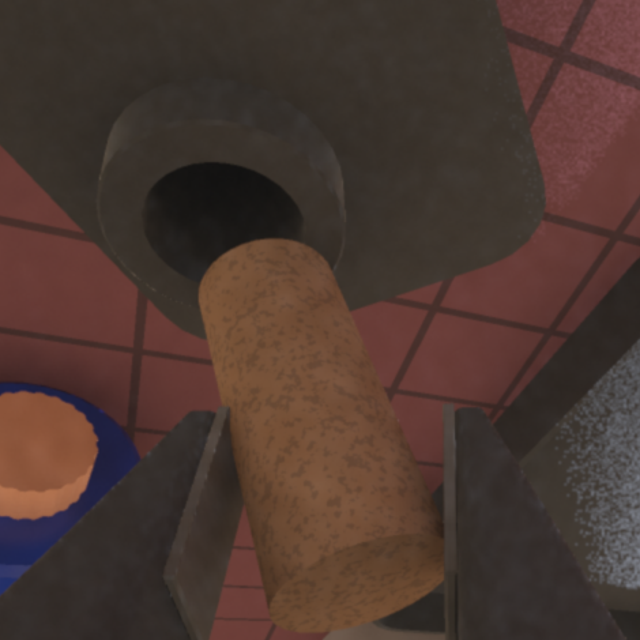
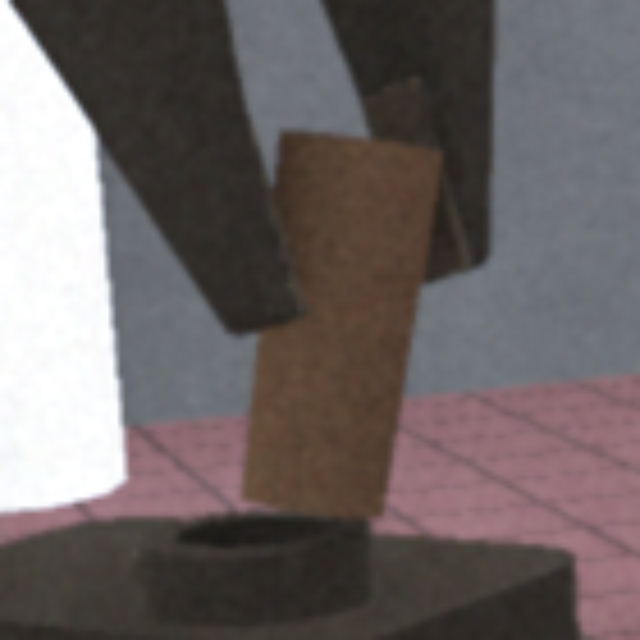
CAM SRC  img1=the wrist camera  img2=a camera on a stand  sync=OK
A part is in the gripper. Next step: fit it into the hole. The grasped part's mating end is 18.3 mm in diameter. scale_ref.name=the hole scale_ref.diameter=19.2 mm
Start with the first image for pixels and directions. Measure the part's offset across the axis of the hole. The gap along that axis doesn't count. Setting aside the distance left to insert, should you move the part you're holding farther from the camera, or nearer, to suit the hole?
Nearer

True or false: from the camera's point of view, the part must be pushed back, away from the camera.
False

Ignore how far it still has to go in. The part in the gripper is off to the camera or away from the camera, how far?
Away from the camera, 6.6 mm.

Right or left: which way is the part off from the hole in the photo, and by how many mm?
Right, 5.3 mm

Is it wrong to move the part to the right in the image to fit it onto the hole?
Yes

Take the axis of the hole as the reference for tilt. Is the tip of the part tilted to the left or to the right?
The tip is tilted to the left.
